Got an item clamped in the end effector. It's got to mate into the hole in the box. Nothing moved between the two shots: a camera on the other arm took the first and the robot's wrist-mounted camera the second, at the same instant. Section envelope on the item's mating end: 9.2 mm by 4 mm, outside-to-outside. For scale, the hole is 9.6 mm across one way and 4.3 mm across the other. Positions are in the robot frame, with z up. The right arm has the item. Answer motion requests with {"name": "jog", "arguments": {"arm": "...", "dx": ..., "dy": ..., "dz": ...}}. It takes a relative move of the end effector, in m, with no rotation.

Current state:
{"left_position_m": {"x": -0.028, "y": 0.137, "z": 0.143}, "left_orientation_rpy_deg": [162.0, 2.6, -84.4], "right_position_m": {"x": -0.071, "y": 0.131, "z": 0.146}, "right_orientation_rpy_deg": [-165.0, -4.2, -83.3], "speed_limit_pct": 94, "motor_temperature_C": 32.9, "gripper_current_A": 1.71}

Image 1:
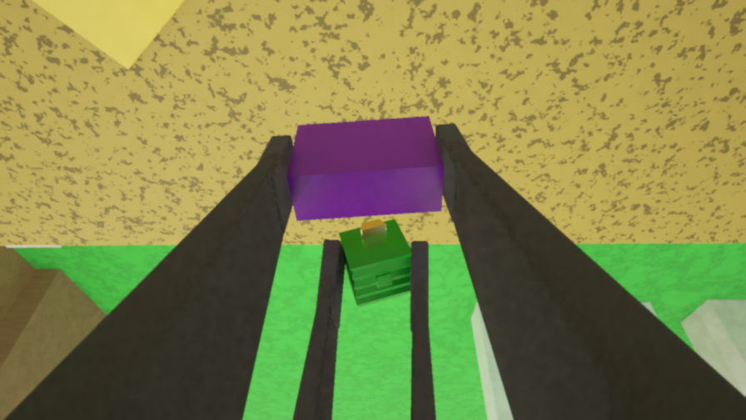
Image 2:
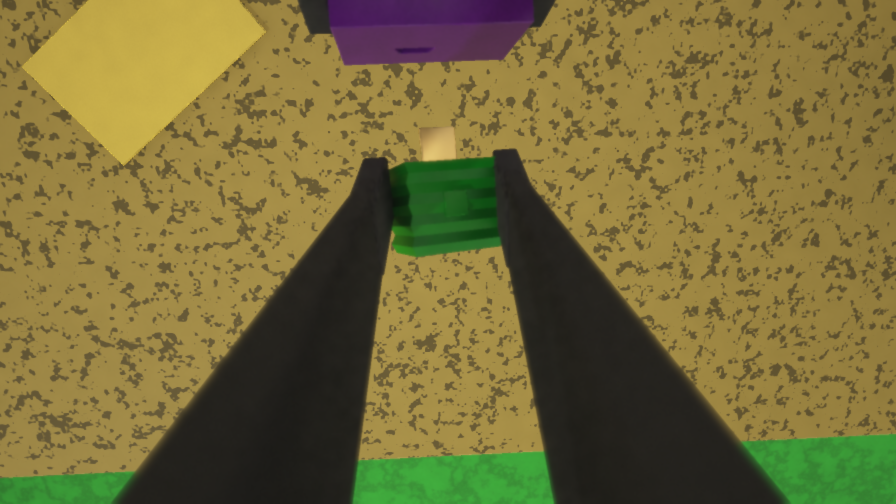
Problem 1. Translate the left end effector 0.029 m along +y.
{"name": "jog", "arguments": {"arm": "left", "dx": 0.000, "dy": 0.029, "dz": 0.000}}
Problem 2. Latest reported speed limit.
94%
